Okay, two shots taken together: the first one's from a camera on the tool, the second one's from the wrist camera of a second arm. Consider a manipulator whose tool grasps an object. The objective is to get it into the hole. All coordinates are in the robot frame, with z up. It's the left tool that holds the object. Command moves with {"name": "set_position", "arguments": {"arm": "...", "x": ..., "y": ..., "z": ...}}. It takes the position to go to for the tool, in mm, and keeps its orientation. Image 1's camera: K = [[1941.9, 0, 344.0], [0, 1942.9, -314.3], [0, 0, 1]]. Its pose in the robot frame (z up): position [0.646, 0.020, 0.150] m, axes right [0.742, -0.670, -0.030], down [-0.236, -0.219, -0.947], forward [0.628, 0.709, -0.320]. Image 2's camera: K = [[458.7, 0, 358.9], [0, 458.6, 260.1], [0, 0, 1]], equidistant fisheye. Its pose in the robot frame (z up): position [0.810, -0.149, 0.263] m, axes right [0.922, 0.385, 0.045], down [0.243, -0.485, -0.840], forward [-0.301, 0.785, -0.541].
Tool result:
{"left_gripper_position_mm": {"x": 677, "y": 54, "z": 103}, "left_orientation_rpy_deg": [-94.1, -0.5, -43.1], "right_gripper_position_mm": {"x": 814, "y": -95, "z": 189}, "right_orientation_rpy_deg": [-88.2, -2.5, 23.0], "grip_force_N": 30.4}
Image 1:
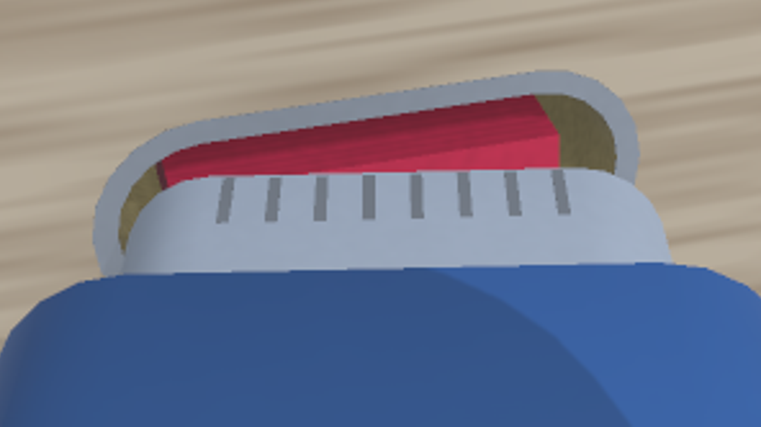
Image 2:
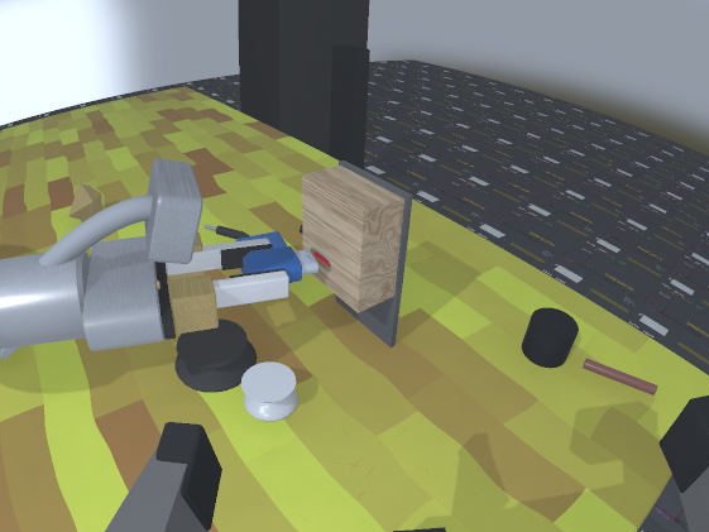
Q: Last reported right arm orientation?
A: [-88.2, -2.5, 23.0]
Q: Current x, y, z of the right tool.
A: {"x": 814, "y": -95, "z": 189}
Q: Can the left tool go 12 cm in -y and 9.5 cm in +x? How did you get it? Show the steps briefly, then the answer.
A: Now at {"x": 677, "y": 54, "z": 103}
Move by {"x": 95, "y": -120, "z": 0}
x: 677 + 95 = 772
y: 54 - 120 = -66
z: 103 + 0 = 103
So: {"name": "set_position", "arguments": {"arm": "left", "x": 772, "y": -66, "z": 103}}
